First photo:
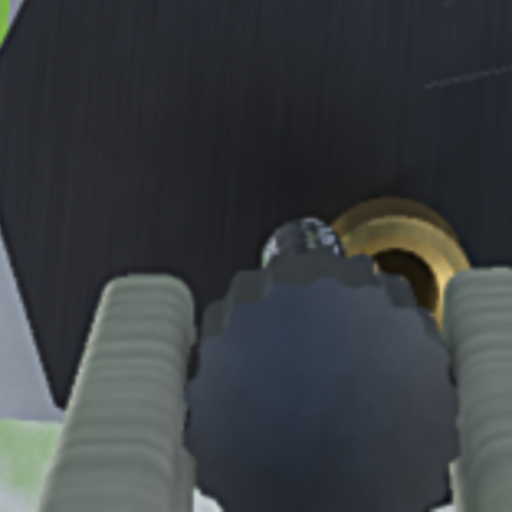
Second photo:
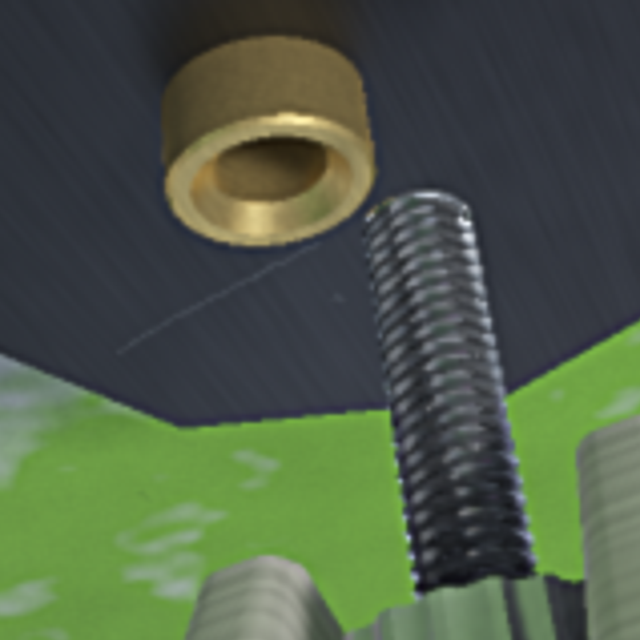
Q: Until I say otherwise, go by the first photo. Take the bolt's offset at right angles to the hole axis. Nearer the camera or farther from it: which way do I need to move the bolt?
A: Farther from it.

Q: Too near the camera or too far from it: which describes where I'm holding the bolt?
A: Too near the camera.

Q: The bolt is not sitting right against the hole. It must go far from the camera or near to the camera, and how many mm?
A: Far from the camera, by 6.0 mm.

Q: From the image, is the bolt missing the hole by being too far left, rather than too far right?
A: Yes

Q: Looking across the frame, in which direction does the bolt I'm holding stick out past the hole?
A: To the left.
